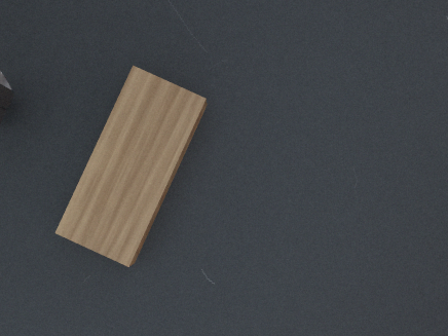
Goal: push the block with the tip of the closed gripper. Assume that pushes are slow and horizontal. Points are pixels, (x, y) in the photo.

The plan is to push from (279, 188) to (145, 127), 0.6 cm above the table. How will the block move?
It slides, and turns counterclockwise by about 30° (seen from above).
